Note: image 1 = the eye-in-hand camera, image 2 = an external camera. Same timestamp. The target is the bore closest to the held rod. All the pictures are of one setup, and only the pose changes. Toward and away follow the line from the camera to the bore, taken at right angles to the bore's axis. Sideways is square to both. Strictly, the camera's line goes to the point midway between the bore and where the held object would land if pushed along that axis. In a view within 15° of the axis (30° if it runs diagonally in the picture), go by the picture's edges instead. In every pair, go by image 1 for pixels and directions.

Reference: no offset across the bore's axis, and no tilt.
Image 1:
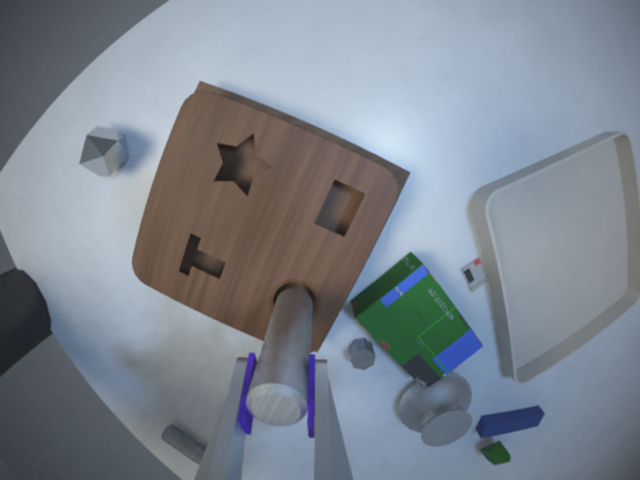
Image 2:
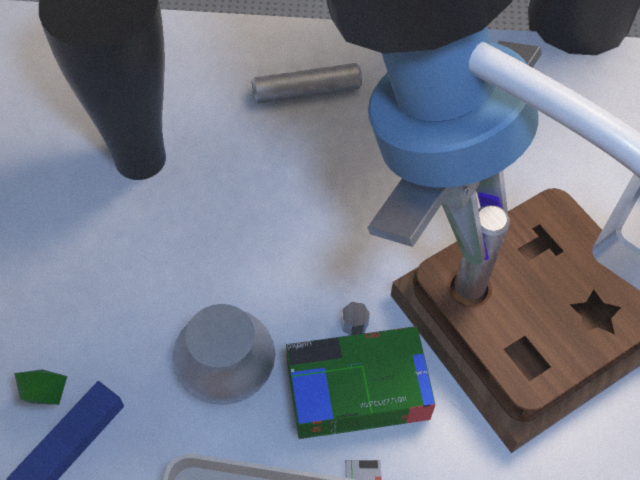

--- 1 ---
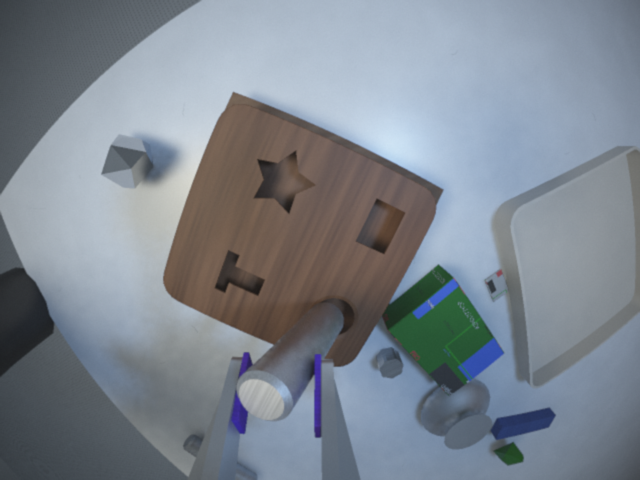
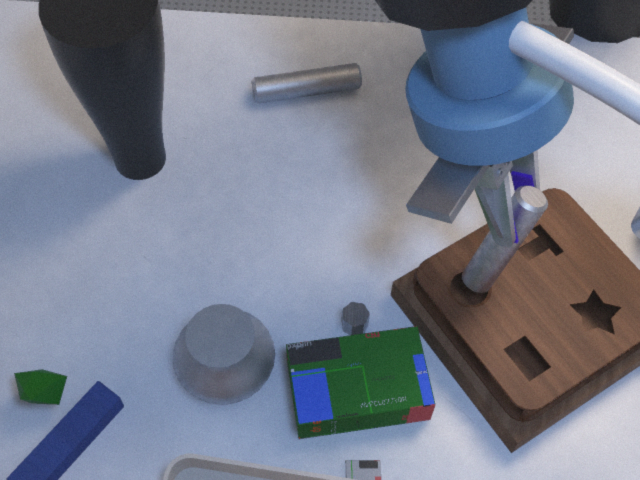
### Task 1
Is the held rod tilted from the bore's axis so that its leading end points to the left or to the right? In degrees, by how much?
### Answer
right, 15°
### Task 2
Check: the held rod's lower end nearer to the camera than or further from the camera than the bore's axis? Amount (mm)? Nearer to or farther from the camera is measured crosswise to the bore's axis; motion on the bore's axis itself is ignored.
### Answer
nearer, 2 mm
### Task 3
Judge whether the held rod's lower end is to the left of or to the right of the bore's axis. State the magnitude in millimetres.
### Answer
left, 4 mm

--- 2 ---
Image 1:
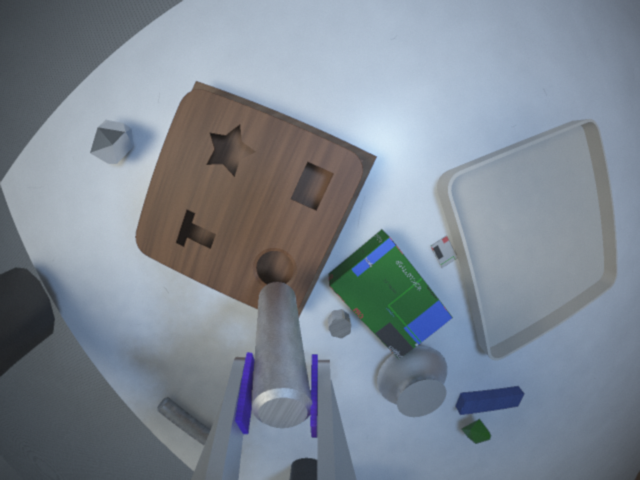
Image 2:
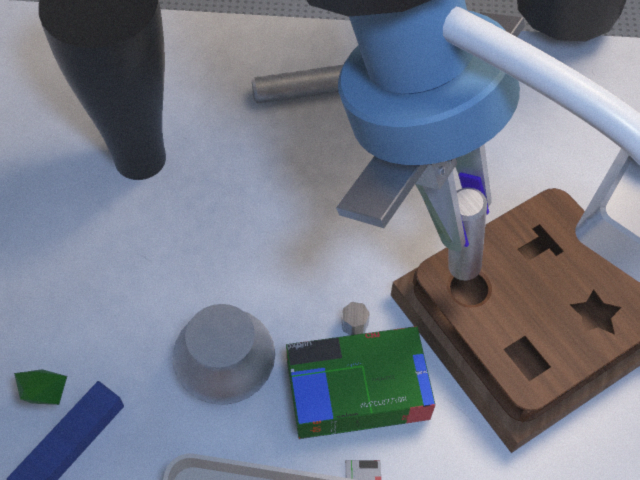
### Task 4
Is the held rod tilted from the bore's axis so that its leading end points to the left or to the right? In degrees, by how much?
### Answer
left, 9°
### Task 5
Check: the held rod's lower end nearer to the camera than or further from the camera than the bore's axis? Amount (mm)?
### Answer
further, 3 mm
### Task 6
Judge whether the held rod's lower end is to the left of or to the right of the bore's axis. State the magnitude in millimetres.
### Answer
right, 7 mm
